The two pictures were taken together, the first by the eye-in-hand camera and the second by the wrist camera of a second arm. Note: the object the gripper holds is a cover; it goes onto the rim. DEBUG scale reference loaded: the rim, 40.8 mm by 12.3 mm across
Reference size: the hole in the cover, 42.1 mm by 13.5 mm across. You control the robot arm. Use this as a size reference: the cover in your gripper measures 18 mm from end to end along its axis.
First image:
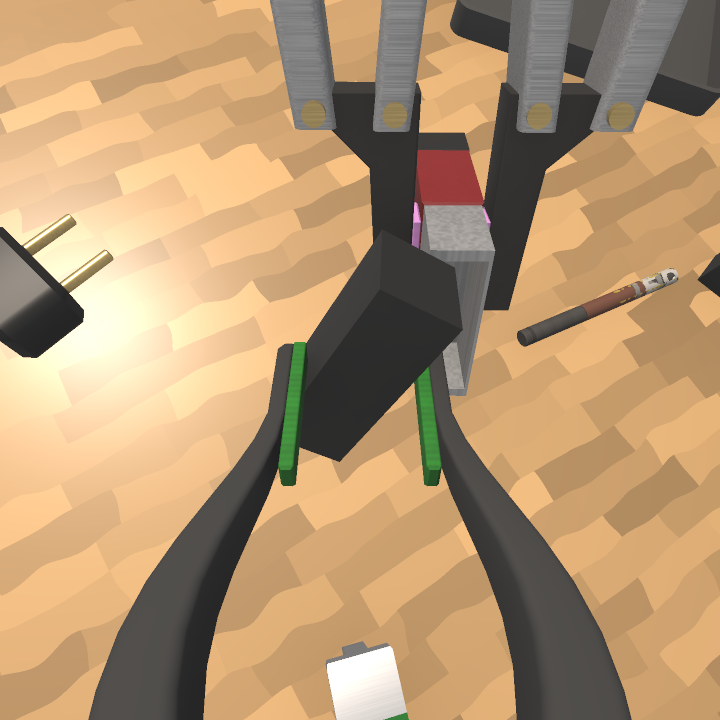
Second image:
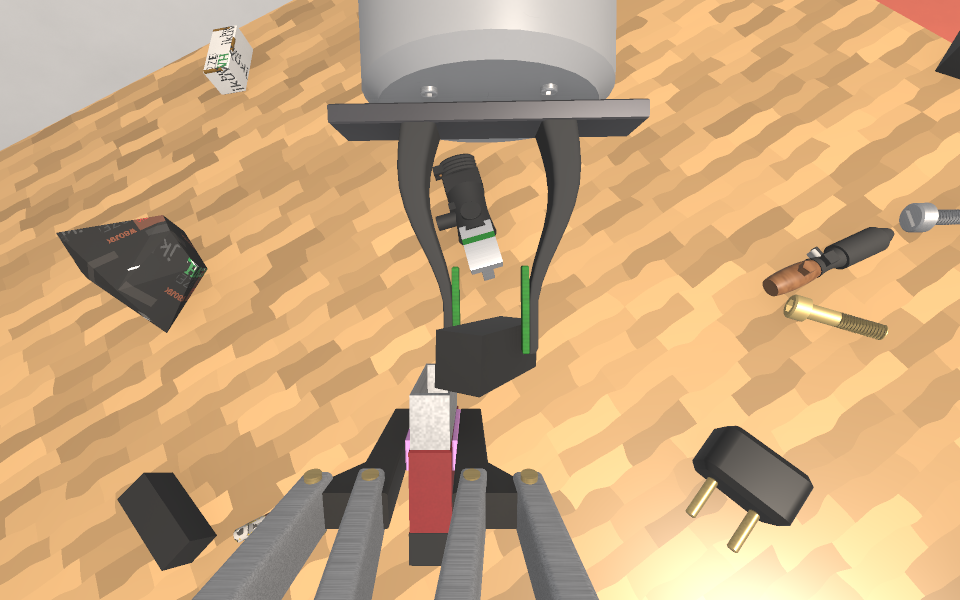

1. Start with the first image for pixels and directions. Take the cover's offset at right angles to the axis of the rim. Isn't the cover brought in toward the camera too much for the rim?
Yes
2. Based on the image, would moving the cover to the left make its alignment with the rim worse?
Yes
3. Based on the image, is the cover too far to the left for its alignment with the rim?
Yes
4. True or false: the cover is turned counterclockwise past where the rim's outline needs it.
False
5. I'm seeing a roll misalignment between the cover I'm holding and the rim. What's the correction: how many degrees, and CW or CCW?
29° CCW
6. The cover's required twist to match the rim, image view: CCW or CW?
CCW
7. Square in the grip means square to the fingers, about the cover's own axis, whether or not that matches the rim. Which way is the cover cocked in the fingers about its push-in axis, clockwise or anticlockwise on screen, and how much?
clockwise, 29°
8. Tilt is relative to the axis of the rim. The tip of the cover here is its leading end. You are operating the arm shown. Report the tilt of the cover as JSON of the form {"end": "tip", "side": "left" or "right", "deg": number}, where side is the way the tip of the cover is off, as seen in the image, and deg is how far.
{"end": "tip", "side": "right", "deg": 2}
